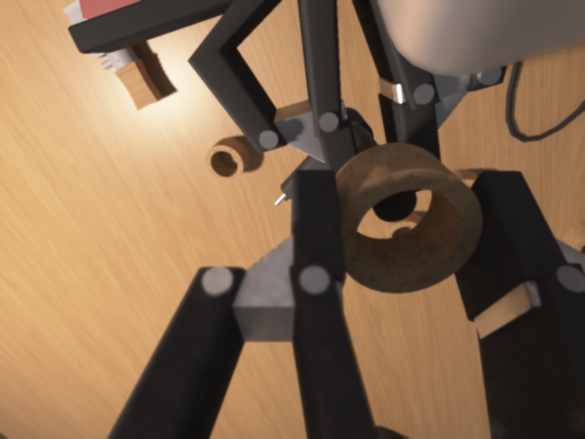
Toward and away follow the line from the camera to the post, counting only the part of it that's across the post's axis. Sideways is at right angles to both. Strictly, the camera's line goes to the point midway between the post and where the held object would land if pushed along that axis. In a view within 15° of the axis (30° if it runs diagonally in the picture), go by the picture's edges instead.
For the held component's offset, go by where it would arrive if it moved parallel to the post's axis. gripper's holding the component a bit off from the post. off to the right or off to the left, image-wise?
to the left
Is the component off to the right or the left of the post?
It's off to the left.
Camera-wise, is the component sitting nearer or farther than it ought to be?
nearer
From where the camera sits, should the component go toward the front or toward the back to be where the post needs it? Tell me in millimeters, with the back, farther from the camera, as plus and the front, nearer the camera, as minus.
+3.5 mm
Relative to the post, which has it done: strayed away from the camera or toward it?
toward
